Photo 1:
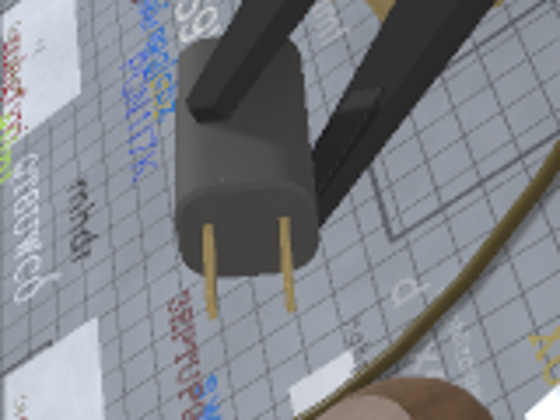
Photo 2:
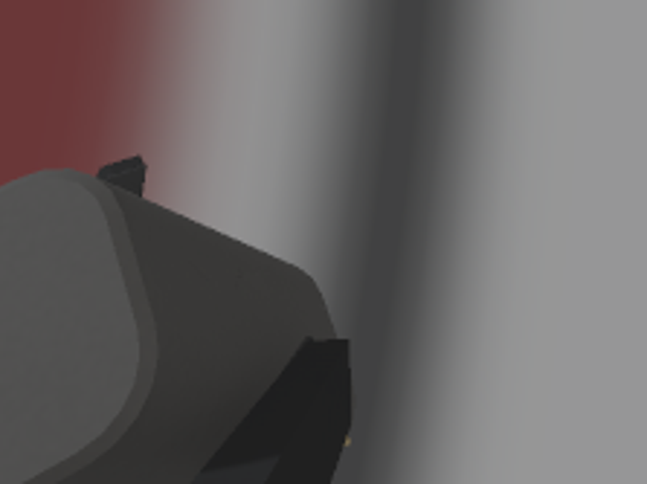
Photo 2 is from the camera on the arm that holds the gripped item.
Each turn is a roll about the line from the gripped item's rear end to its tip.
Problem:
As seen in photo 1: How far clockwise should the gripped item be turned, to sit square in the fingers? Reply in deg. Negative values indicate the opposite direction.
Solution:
-26
